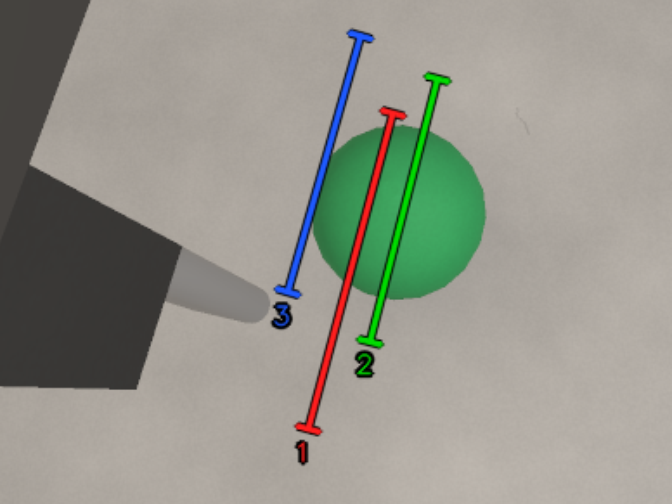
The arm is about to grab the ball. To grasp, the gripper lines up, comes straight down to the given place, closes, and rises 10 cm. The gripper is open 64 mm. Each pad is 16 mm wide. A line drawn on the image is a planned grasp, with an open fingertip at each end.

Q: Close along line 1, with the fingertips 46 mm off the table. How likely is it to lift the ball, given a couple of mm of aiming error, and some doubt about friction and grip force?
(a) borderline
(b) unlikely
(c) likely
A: b
